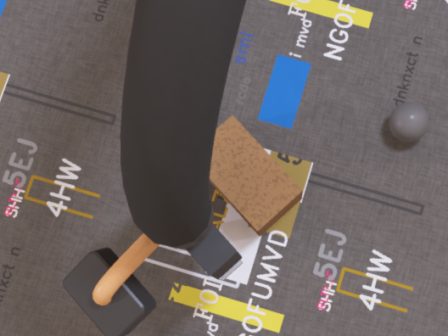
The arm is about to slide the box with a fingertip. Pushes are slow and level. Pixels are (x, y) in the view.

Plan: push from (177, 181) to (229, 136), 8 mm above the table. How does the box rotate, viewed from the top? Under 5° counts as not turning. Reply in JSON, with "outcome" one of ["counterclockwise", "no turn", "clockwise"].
{"outcome": "clockwise"}
